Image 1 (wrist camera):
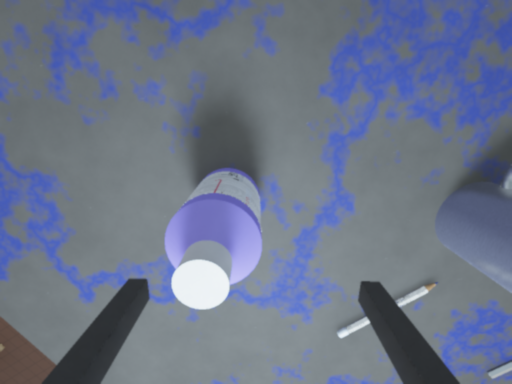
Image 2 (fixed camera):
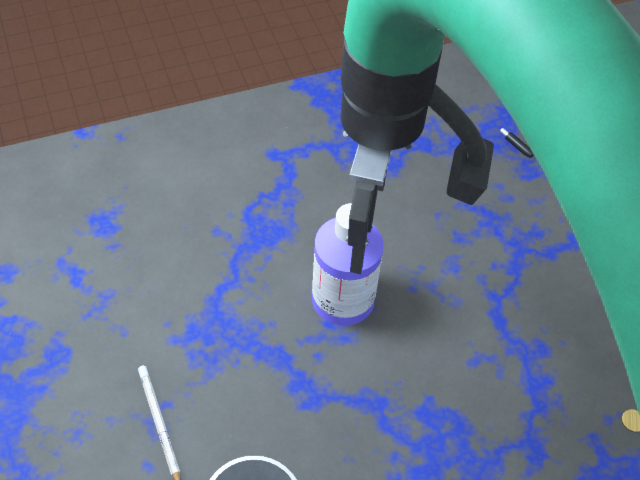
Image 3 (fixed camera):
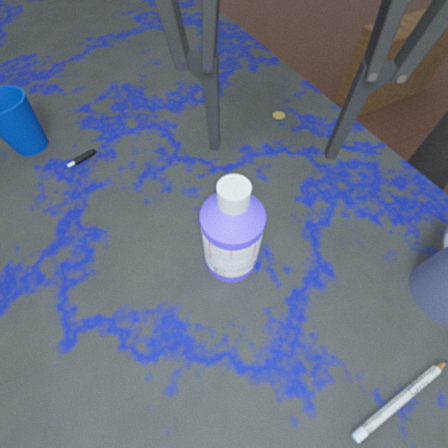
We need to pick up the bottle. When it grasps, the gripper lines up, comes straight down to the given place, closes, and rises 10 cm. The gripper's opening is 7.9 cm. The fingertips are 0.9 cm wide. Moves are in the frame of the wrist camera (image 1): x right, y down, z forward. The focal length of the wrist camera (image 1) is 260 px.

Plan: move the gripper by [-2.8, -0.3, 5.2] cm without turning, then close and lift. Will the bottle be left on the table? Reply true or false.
false

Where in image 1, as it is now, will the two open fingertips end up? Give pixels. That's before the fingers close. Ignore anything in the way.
[136, 250] and [274, 251]

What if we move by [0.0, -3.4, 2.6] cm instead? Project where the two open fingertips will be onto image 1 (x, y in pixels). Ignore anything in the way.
[171, 197] and [337, 199]

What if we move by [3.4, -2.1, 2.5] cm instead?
[243, 224] and [410, 226]

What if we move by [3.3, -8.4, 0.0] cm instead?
[237, 65] and [447, 68]
